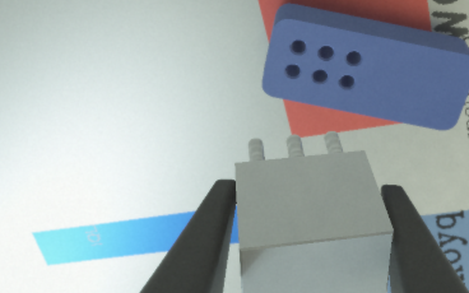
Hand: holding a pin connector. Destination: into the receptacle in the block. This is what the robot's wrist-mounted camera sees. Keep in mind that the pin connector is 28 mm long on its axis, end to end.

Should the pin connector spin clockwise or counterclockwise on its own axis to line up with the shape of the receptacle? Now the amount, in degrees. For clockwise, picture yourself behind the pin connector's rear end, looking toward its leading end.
12 deg clockwise
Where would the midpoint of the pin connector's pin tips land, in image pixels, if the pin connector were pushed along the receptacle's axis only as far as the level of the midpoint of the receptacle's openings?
[298, 55]
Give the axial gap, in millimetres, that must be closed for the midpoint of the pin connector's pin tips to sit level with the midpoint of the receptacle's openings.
41.1 mm
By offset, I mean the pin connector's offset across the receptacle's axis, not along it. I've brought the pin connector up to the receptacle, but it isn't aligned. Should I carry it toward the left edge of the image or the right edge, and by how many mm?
The right edge, 7.0 mm
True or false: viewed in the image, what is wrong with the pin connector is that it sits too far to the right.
False
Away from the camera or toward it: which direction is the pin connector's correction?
Away from the camera.
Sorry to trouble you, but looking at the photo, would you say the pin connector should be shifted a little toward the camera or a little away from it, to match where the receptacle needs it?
away
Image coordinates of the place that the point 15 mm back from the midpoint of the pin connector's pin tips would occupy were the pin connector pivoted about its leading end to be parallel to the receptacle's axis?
[290, 210]
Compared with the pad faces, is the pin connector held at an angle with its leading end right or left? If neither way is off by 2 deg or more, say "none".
left
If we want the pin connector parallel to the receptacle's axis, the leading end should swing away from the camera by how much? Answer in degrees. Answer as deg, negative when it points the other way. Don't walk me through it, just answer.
3
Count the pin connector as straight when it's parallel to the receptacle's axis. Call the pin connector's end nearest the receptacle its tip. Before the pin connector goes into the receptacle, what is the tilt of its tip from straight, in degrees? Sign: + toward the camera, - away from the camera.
+3°
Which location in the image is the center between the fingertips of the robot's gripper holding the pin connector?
[308, 191]
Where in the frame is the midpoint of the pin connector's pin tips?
[293, 155]
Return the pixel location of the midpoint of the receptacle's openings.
[323, 64]
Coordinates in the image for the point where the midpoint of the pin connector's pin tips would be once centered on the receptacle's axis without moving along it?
[326, 167]
